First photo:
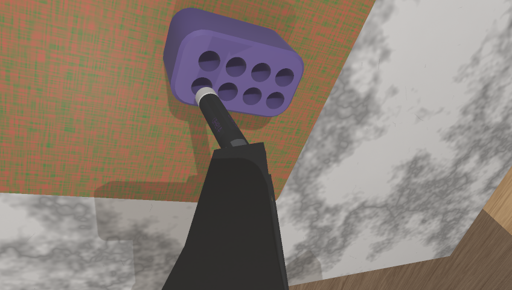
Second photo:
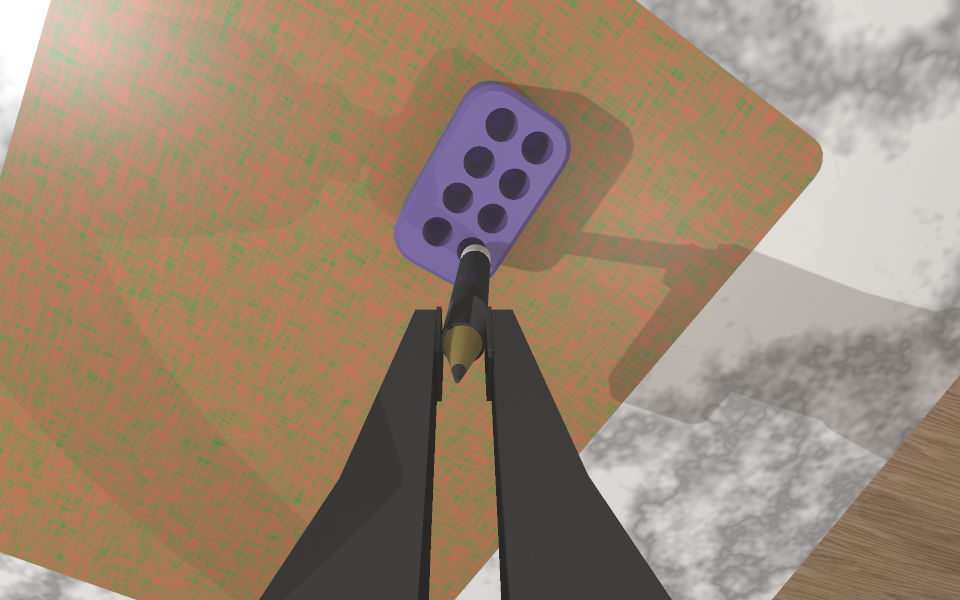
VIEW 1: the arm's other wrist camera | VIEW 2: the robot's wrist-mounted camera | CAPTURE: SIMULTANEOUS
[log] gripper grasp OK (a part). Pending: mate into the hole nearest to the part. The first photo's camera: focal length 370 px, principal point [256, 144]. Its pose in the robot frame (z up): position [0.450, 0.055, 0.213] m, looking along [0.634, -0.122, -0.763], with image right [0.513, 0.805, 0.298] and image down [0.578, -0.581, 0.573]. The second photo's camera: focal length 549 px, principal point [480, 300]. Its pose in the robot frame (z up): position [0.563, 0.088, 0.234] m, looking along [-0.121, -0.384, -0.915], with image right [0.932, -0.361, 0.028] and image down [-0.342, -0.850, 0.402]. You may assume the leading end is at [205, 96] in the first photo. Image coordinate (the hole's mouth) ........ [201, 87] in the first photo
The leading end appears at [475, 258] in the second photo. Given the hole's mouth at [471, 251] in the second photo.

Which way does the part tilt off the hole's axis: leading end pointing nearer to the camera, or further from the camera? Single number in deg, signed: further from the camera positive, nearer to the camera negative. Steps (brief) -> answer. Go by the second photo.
Leading end at [475, 258]
50 mm back along its center line: [468, 307]
If it were straight, that would be at [479, 317]
The difference has a component of 10.5 px nearer to the camera
At about 3.26 px/mm, that's 10.5 / 3.26 = 3.2 mm
Its back end leans asin(3.2 / 50) = 4° that way, so its leading end points further from the camera
Final answer: 4
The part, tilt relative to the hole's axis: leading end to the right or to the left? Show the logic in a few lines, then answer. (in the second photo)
Leading end at [475, 258]
50 mm back along its center line: [468, 307]
If it were straight, that would be at [479, 317]
The difference has a component of 10.9 px to the left
At about 3.6 px/mm, that's 10.9 / 3.6 = 3.0 mm
Its back end leans asin(3.0 / 50) = 3° that way, so its leading end points to the right
Final answer: Right
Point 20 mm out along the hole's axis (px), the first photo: [209, 105]
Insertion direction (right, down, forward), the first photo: [-0.30, -0.57, 0.76]
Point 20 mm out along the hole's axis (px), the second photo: [472, 270]
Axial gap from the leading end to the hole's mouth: 7.5 mm
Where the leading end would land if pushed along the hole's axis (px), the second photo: [475, 251]
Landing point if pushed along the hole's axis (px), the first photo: [202, 89]
